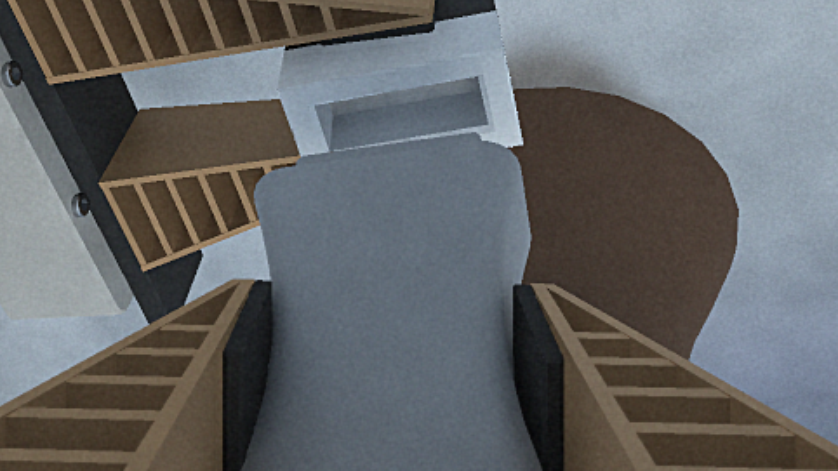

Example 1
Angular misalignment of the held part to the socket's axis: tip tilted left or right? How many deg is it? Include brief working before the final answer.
Tip at (393, 167)
30 mm back along its center line: (393, 325)
If it were straight, that would be at (392, 330)
The difference has a component of 0.8 px right
At about 8.08 px/mm, that's 0.8 / 8.08 = 0.1 mm
Its tail end leans asin(0.1 / 30) = 0° that way
Answer: 0°
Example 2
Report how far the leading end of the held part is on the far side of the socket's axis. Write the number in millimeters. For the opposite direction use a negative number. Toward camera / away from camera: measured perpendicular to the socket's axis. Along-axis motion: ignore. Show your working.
Tip at (393, 167), socket at (401, 118)
Gap along the axis ≈ 18.6 mm
Pushed straight in, it lands at (393, 94)
Its miss has a component of 23.7 px toward the camera
Scale that way ≈ 4.63 px/mm
Offset = 23.7 / 4.63 = 5.1 mm
Answer: -5.1
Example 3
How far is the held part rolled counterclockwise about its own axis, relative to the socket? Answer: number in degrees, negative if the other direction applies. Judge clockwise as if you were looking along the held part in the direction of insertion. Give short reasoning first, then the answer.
Across its tip, its midline runs from (308, 178) to (479, 155)
Matched to the socket, that would run from (309, 181) to (478, 152)
So it's rolled about 3° clockwise
Answer: -3
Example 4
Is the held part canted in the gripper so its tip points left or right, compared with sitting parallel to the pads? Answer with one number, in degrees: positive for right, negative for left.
0
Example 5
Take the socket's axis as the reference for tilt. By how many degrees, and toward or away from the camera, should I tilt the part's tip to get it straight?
2 degrees, toward the camera.
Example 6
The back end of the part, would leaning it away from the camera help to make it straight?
Yes
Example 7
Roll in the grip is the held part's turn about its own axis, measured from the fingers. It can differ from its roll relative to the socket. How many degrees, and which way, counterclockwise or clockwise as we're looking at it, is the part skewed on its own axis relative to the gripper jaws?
10 degrees counterclockwise
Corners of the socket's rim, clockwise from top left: (313, 109), (478, 79), (489, 128), (329, 155)
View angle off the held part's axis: 39°
